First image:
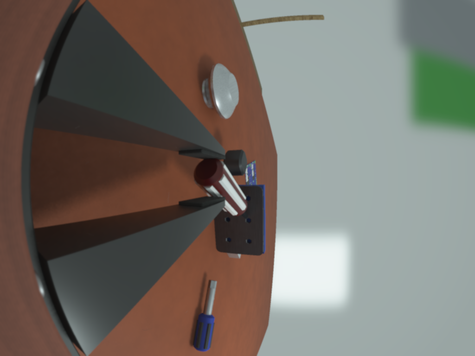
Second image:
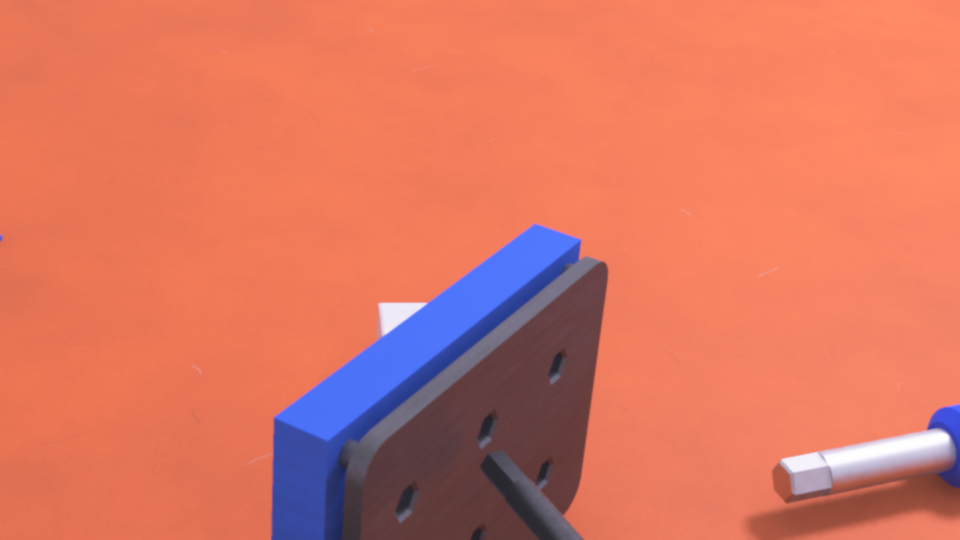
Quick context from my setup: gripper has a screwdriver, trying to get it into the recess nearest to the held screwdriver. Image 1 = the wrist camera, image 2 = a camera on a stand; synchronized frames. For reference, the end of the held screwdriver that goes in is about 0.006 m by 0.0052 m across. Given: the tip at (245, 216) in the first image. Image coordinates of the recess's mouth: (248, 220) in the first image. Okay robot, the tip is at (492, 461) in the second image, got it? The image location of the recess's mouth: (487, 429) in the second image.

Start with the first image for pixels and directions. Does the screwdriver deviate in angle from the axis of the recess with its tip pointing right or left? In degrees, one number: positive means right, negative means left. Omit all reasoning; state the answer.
1

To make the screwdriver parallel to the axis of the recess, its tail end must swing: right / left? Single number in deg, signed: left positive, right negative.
-1

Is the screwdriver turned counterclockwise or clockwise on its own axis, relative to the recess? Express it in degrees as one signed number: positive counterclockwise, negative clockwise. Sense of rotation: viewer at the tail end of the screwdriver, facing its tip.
-1

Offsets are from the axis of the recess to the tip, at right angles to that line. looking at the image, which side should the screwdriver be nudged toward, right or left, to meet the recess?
right

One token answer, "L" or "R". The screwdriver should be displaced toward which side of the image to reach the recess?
R

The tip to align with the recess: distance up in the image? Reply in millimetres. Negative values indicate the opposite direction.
-6.4

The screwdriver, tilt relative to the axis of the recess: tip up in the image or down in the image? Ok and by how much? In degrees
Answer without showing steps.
30° down

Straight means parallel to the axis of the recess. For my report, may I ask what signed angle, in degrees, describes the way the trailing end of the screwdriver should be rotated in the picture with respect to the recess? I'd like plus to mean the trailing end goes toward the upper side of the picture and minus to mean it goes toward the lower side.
-30°
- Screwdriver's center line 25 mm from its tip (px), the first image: (240, 210)
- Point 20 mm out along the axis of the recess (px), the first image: (244, 225)
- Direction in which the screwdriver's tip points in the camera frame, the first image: [0.27, 0.45, 0.86]
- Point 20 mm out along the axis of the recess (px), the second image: (580, 467)
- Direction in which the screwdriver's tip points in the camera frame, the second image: [-0.49, -0.46, 0.74]
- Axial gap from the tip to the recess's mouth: 5.0 mm
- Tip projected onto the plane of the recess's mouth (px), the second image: (469, 452)
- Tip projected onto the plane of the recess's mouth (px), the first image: (246, 215)
